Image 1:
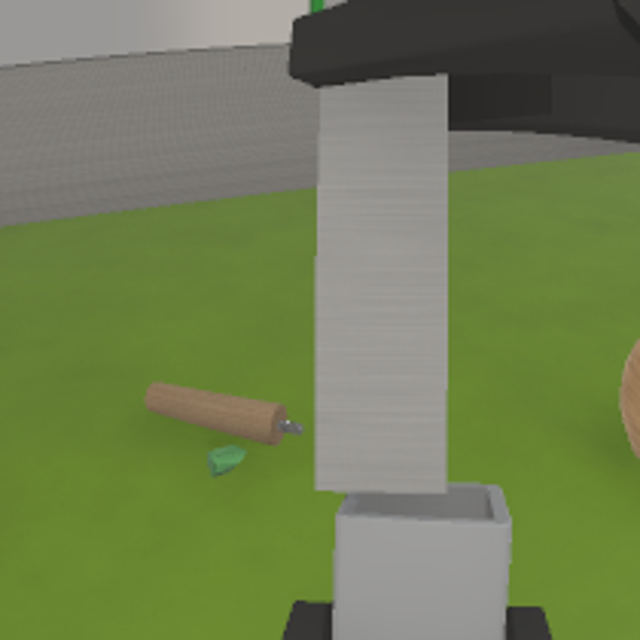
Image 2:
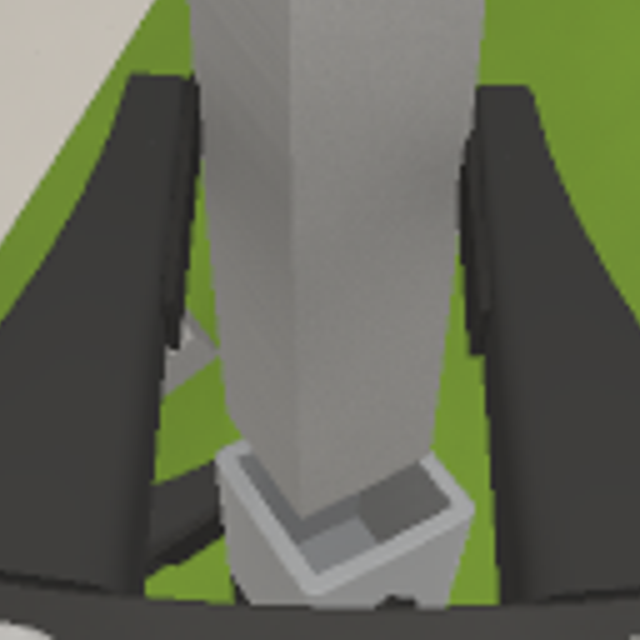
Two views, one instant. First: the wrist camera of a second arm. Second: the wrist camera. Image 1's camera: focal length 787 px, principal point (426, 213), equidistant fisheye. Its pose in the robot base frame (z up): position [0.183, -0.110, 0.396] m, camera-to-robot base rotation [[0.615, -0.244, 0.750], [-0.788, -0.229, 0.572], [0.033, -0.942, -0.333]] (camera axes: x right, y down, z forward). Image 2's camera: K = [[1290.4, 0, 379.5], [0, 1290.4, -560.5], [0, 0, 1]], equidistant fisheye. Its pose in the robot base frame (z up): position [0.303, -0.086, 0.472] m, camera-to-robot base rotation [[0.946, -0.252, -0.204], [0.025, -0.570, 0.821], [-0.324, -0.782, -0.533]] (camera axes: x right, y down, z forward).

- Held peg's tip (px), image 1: (384, 478)
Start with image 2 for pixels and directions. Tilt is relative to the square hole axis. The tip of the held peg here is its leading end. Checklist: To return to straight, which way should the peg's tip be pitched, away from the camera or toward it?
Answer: The tip should be pitched 2° away from the camera.
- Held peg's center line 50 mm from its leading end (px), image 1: (388, 108)
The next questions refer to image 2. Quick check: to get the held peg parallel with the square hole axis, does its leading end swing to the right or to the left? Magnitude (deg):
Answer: Left, 1°
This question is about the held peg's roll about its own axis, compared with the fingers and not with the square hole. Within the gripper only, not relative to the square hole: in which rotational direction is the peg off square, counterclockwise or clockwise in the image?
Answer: Counterclockwise
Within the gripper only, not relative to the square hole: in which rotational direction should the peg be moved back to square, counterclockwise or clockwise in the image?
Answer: Clockwise
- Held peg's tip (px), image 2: (327, 435)
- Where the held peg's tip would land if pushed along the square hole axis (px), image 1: (384, 494)
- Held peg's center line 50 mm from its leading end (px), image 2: (329, 172)
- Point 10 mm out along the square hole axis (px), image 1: (429, 426)
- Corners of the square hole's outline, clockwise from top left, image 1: (366, 480), (487, 486), (495, 519), (353, 512)
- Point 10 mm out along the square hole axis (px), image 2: (346, 449)
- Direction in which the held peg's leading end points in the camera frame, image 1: [-0.01, 0.99, -0.11]
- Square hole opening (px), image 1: (425, 499)
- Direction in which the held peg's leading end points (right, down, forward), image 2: [-0.03, 0.95, 0.31]
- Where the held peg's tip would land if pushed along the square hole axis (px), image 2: (326, 443)
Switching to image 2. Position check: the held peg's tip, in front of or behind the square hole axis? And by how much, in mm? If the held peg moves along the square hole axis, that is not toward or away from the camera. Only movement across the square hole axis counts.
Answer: Behind, 5.3 mm
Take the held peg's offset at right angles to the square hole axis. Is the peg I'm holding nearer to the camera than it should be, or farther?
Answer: It's farther than it should be.
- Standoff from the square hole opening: 2.3 mm
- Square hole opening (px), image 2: (343, 483)
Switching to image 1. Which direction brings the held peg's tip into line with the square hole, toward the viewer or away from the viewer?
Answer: Toward
